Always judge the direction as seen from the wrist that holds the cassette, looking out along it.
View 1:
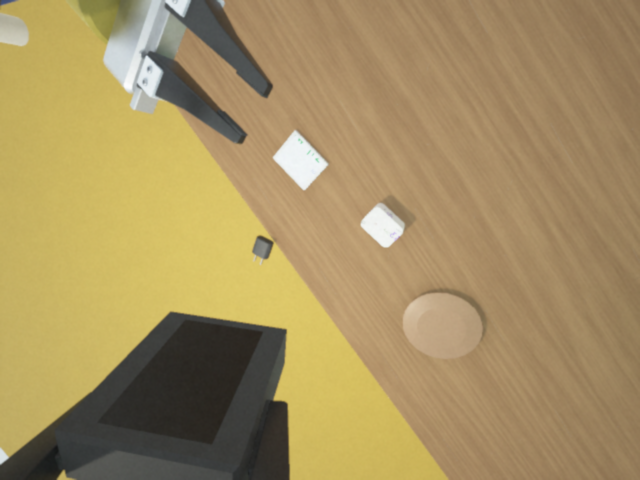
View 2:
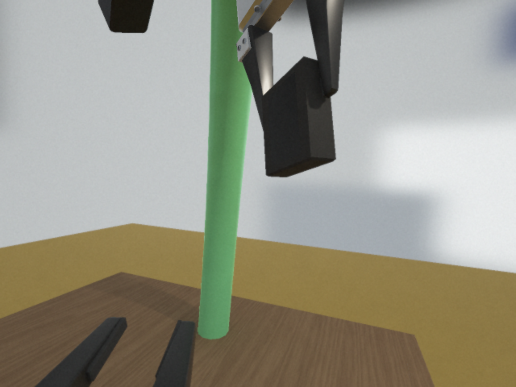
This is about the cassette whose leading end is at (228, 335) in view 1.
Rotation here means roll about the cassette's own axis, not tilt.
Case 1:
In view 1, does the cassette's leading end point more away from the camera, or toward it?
away

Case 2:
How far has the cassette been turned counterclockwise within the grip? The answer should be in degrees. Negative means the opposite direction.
-5

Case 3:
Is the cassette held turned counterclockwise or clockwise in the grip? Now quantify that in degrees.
5° clockwise
